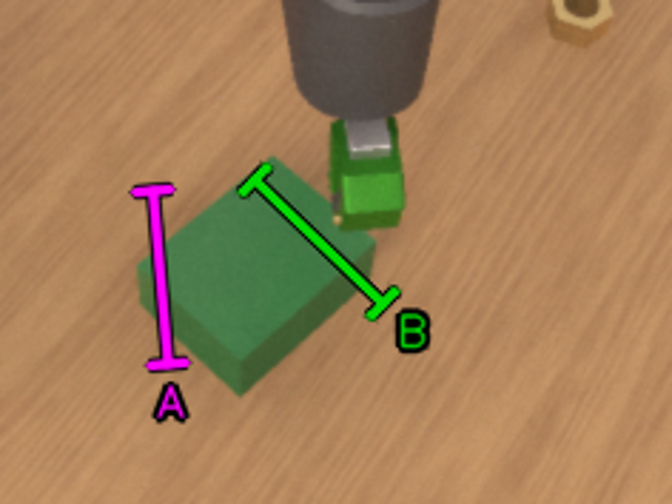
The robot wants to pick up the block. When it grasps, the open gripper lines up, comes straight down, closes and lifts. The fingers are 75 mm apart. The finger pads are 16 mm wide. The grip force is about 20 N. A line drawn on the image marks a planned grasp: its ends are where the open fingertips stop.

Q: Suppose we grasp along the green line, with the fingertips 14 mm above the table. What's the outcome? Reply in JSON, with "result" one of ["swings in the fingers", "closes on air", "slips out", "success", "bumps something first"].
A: {"result": "success"}
